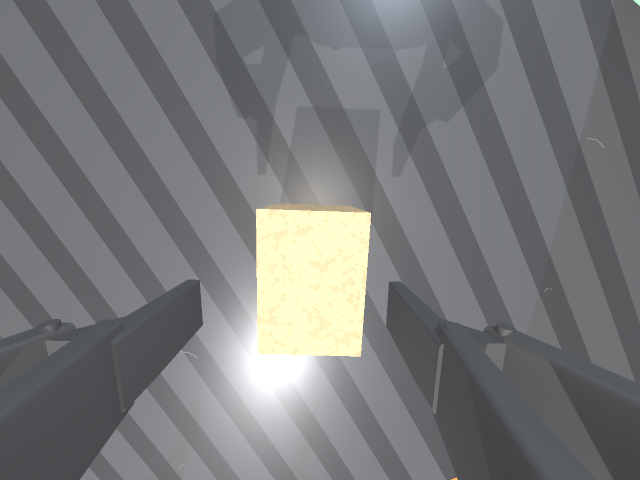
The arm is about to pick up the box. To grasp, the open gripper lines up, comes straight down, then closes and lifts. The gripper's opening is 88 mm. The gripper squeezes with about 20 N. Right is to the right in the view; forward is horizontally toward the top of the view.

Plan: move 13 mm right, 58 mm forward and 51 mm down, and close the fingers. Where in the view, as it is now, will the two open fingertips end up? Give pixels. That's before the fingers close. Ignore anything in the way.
(251, 182) and (390, 184)

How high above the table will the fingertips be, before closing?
41 mm

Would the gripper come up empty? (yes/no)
yes

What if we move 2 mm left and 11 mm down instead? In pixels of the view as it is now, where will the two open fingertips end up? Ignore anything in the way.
(207, 294) and (378, 295)

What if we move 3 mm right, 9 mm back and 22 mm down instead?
(226, 301) and (381, 302)

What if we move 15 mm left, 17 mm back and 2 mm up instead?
(170, 339) and (354, 340)
